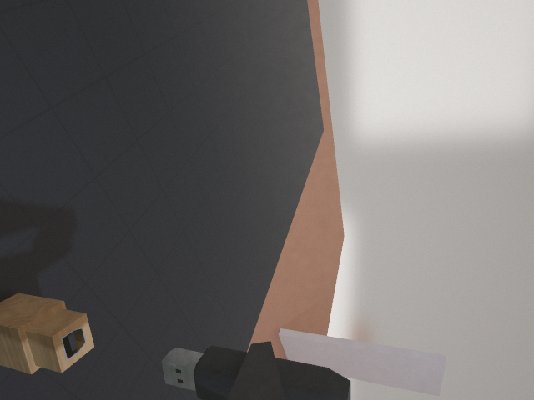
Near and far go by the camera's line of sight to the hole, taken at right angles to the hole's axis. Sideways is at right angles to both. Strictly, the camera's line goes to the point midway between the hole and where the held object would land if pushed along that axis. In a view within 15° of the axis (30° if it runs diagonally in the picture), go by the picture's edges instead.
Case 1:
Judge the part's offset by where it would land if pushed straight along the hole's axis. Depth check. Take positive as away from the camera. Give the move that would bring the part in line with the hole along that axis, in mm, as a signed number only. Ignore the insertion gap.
+1.3
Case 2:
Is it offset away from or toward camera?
Toward
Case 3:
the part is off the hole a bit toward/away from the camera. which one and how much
toward, 1.3 mm
